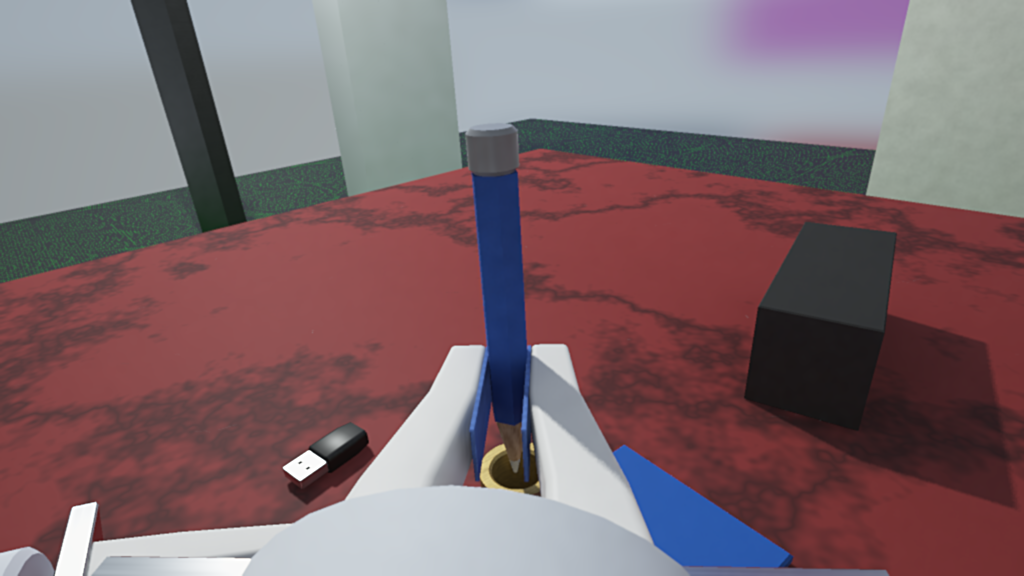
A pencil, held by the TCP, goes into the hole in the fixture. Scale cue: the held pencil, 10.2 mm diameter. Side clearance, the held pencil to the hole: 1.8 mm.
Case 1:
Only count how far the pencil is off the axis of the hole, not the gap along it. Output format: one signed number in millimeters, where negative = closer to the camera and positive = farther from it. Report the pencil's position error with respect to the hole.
-1
